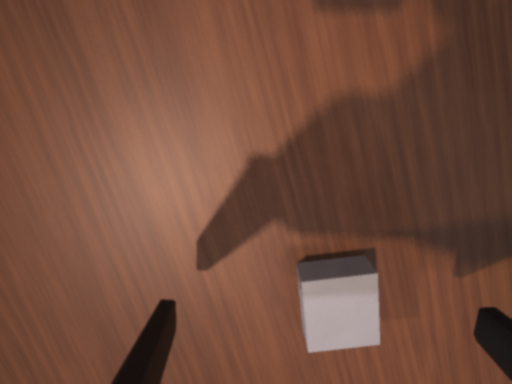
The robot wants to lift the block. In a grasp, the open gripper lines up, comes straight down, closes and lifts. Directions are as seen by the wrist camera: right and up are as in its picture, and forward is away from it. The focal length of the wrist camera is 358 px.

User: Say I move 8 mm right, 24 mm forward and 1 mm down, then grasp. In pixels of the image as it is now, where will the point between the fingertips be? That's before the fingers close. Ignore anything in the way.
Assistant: [336, 299]

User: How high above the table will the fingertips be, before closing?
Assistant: 7 mm

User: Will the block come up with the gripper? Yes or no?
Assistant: Yes

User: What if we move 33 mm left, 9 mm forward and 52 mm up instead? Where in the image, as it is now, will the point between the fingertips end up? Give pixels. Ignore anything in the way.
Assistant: [226, 158]

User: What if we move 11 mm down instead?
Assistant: [327, 350]
